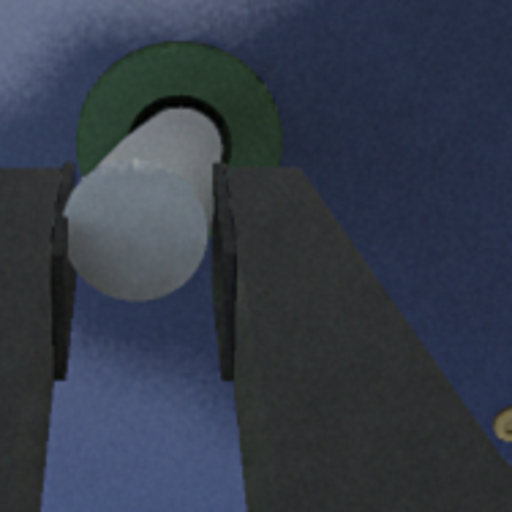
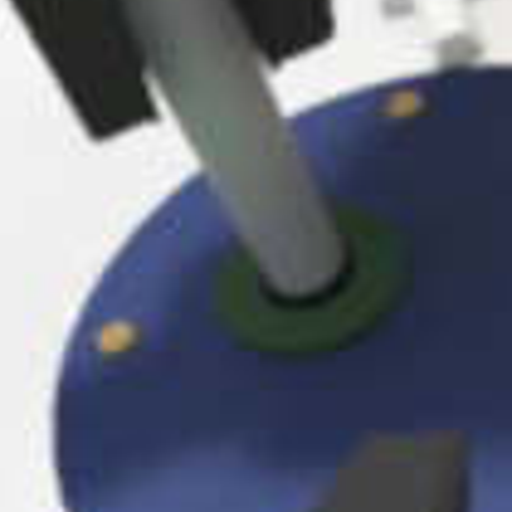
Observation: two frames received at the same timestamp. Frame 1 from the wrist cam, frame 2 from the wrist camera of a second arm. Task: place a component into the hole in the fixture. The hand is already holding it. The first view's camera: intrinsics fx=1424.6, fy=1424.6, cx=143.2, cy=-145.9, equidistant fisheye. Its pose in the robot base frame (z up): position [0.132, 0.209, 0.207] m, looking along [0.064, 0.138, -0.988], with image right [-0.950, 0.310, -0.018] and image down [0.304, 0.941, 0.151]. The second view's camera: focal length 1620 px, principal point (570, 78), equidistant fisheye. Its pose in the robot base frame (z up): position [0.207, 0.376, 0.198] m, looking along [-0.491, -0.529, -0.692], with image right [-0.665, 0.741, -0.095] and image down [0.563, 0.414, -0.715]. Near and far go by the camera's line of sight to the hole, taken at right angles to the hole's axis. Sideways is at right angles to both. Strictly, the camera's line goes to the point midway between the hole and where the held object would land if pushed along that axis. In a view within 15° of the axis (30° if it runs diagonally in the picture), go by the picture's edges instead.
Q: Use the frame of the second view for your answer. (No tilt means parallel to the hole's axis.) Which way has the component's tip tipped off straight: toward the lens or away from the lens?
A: Toward the lens, by 7°.
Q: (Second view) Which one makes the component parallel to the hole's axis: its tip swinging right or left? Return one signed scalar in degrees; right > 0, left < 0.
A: -5
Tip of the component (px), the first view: (180, 148)
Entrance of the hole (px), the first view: (179, 145)
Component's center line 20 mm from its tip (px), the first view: (163, 178)
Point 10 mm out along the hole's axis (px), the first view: (177, 171)
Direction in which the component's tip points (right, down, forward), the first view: [0.11, 0.06, 0.99]
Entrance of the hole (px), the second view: (307, 271)
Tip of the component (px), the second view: (307, 267)
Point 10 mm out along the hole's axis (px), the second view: (284, 213)
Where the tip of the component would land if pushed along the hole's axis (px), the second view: (308, 271)
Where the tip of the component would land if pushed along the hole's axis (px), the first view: (180, 146)
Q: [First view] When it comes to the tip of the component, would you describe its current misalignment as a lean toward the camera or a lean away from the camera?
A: Away
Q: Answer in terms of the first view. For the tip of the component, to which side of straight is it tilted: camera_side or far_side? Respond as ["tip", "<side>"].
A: ["tip", "far_side"]
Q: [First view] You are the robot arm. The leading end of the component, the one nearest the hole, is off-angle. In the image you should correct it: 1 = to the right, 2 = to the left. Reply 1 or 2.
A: 2
